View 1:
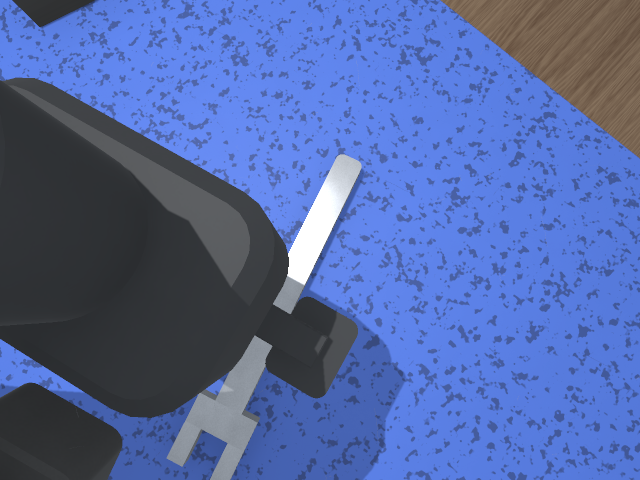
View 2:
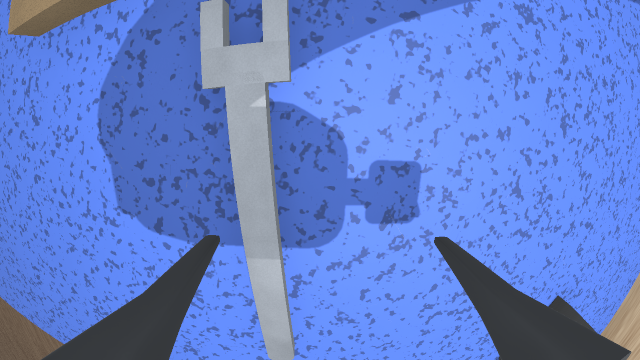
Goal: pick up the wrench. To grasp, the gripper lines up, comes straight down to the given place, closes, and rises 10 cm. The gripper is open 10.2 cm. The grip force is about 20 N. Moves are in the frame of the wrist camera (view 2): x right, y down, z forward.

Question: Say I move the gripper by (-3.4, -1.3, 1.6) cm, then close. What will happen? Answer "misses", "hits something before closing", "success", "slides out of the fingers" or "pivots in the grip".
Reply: success

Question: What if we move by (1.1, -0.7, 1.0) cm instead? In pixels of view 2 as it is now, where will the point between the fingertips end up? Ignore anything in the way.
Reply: (352, 224)
